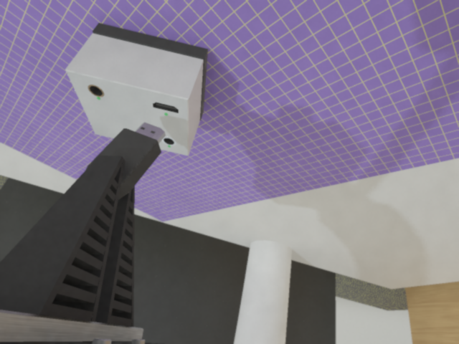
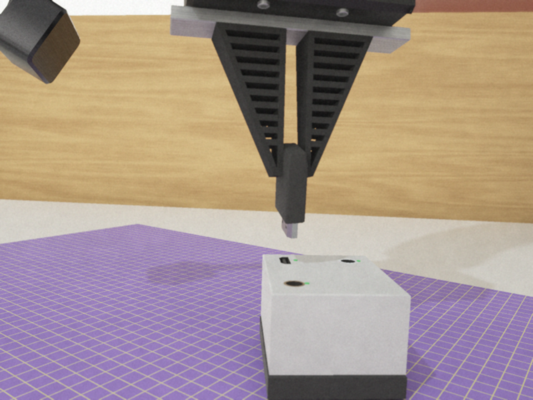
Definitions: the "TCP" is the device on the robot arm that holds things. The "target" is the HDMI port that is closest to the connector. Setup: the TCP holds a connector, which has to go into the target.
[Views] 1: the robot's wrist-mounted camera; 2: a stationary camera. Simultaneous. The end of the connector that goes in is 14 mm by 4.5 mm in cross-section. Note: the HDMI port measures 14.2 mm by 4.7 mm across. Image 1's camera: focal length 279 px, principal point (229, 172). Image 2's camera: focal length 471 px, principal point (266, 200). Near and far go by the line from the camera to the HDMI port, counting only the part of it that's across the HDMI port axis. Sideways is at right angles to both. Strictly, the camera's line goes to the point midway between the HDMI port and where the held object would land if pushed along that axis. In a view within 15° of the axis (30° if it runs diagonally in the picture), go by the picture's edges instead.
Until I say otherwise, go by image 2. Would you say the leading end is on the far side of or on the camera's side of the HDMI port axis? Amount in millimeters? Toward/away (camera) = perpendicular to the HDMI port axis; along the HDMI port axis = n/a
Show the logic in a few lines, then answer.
Image 2: leading end at (288, 232), HDMI port at (284, 260)
Image 1: leading end at (153, 127), HDMI port at (165, 107)
Let g be the gap along the axis, d the offset away from image 2's camera, and s the offset to the right in image 2
s ≈ 1.3 mm
In image 2 it looks 13.3 mm out along the axis: 0.97 g + 0.24 d = 13.3
In image 1 it looks -1.4 mm across the axis (right is positive): 0.98 d + 0.21 s = -1.4
Solving: g = 14.1 mm, d = -1.7 mm
Answer: camera's side, 1.7 mm
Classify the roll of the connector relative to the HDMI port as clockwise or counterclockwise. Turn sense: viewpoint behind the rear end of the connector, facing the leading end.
counterclockwise
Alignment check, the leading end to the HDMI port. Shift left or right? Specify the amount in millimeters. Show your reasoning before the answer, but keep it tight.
Leading end at (288, 232), HDMI port at (284, 260)
Gap along the axis ≈ 14.1 mm
Pushed straight in, it lands at (287, 261)
Its miss has a component of 2.8 px right
Scale that way ≈ 2.09 px/mm
Offset = 2.8 / 2.09 = 1.3 mm
Answer: left, 1.3 mm
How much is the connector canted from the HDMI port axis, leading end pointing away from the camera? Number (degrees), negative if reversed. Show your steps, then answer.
If it were straight, the connector would be seen about 80° from end-on
It's seen about 64° from end-on
Its rear end leans 80 - 64 = 16° towards the camera, so its leading end points away from the camera
Answer: 16
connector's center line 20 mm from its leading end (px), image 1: (129, 155)
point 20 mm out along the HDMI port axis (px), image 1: (153, 136)
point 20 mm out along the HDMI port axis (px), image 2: (286, 219)
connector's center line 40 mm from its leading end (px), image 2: (292, 150)
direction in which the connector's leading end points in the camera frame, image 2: [-0.02, 0.93, 0.38]
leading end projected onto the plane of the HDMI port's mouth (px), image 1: (162, 108)
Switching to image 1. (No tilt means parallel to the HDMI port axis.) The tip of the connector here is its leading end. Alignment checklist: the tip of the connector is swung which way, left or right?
right
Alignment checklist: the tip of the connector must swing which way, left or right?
left
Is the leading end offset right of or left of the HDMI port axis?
left
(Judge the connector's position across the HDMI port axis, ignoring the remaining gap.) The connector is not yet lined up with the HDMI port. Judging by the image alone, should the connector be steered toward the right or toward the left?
Toward the right
